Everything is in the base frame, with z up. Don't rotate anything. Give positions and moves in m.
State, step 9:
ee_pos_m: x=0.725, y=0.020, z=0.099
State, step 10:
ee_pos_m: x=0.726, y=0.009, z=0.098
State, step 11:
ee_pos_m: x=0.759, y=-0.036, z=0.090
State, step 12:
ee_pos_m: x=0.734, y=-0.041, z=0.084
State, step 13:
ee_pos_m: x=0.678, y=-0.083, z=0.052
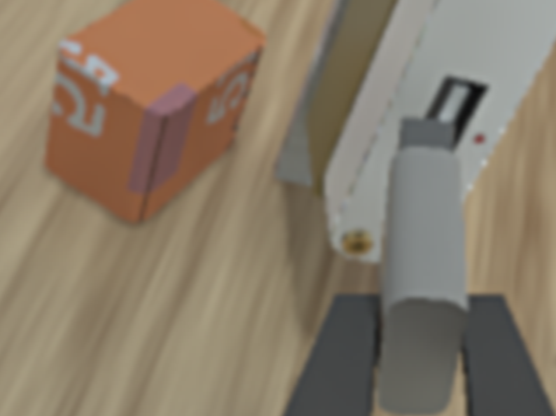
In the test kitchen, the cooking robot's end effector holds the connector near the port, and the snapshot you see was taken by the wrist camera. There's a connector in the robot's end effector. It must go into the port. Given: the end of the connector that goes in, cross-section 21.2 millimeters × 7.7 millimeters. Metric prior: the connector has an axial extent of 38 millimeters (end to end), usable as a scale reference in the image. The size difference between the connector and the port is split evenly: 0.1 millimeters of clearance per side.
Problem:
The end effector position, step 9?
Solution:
x=0.725, y=0.020, z=0.099

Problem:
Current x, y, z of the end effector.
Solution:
x=0.678, y=-0.083, z=0.052
